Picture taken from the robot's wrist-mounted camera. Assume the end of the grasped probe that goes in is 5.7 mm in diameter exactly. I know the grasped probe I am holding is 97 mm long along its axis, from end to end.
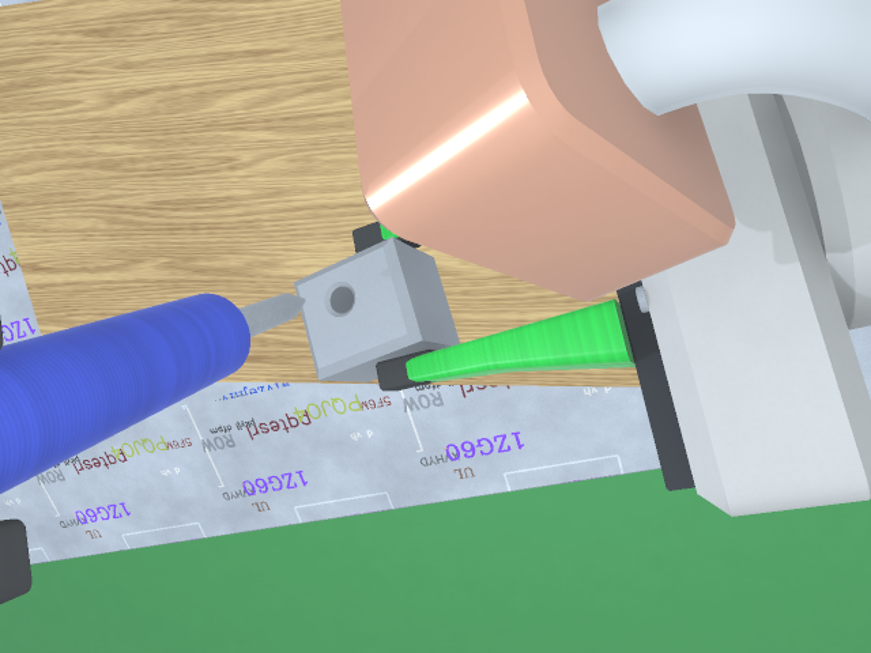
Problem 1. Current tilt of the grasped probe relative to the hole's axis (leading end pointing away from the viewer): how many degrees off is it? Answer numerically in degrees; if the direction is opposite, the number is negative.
14
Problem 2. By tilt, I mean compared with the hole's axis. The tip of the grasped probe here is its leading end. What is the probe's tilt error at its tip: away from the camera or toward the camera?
The tip is off by 14° away from the camera.
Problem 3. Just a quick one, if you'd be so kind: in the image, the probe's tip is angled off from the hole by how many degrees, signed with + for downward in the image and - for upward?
-14°
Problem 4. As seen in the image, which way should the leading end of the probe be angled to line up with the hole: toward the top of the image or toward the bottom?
bottom
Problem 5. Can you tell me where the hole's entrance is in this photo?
x=339, y=299
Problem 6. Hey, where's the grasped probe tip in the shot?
x=304, y=300
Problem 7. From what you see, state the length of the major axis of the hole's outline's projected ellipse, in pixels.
28 px
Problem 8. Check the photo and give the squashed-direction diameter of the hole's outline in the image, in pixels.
24 px
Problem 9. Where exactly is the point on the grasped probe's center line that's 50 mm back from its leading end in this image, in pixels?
x=167, y=352
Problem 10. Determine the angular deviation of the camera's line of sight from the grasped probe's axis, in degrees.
25°
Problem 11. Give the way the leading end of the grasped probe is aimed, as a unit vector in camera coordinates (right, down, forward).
[0.23, -0.20, 0.95]
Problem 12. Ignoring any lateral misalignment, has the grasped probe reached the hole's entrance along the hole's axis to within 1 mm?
no
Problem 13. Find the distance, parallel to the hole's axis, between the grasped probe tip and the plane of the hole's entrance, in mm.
14.0 mm
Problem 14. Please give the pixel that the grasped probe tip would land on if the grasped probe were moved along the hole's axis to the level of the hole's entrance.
x=337, y=307
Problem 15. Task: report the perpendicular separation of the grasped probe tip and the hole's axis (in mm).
2.2 mm
